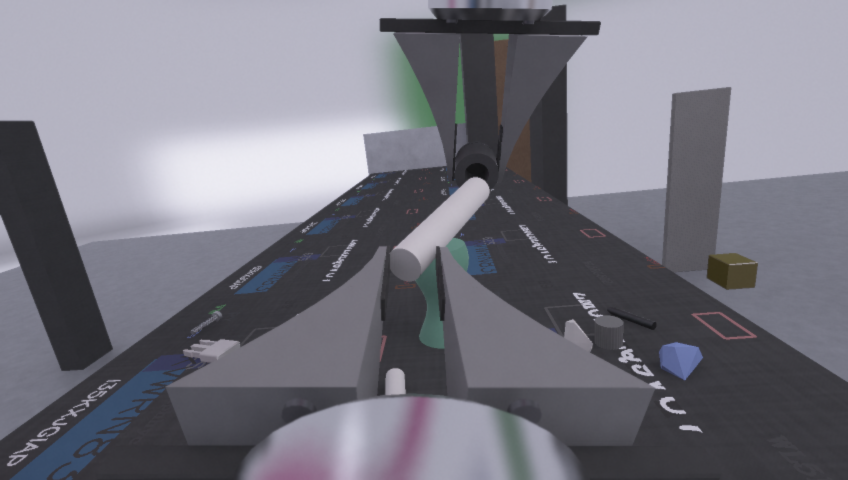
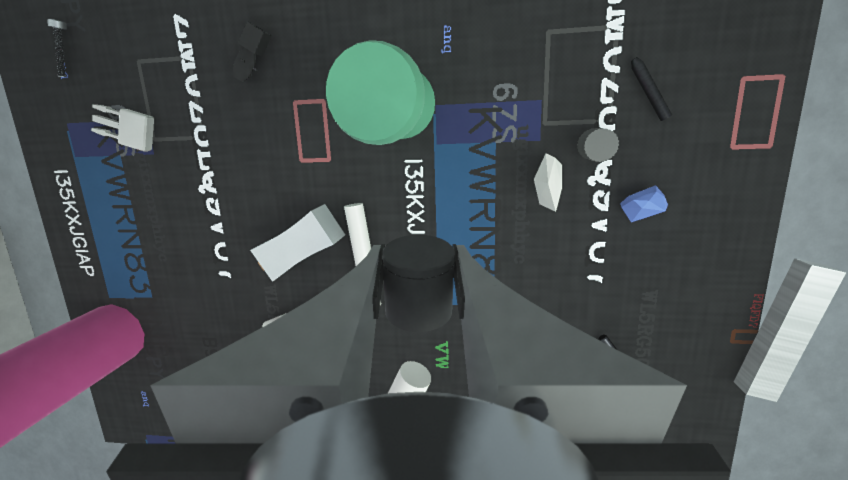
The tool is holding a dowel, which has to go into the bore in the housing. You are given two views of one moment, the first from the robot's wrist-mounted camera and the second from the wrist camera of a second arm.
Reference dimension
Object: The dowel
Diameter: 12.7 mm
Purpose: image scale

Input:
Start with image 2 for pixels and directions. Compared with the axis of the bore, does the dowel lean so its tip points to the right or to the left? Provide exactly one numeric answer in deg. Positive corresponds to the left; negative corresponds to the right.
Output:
-21

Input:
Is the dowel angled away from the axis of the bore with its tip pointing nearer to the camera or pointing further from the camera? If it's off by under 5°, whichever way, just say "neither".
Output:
neither

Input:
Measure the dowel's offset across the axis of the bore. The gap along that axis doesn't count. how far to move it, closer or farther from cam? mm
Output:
farther, 2.4 mm

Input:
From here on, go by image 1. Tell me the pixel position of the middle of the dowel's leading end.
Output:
(476, 190)

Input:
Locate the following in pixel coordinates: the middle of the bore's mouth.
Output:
(476, 174)

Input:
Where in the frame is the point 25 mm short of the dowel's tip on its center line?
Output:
(457, 210)

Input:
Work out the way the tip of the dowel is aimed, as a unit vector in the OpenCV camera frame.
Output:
[0.44, -0.44, 0.78]

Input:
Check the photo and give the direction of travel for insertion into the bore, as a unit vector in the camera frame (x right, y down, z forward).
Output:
[0.09, -0.48, 0.87]

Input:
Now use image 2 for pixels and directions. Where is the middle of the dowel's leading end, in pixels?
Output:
(415, 374)

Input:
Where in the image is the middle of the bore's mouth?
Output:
(418, 309)

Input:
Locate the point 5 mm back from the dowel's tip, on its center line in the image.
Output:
(411, 382)

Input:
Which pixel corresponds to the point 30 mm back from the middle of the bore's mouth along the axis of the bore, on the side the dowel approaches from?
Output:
(418, 372)

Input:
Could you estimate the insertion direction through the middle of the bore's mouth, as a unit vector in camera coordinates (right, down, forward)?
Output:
[0.00, -0.88, -0.47]

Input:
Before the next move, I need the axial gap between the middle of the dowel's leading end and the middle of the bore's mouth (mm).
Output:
28.7

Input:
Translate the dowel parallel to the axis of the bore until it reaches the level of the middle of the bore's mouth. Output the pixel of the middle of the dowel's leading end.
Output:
(415, 314)

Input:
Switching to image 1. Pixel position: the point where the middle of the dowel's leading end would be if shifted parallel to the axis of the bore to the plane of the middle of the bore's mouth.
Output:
(474, 170)

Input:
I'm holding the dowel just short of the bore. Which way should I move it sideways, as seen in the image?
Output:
Right.

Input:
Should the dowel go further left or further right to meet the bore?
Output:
right
